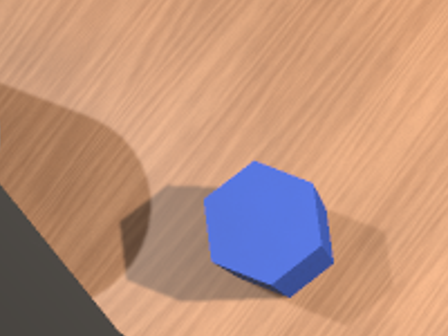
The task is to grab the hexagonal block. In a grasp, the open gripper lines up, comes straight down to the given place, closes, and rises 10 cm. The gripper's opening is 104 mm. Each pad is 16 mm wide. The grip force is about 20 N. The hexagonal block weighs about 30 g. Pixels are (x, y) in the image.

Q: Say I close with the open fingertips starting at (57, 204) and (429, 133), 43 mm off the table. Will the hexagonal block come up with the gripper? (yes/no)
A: no
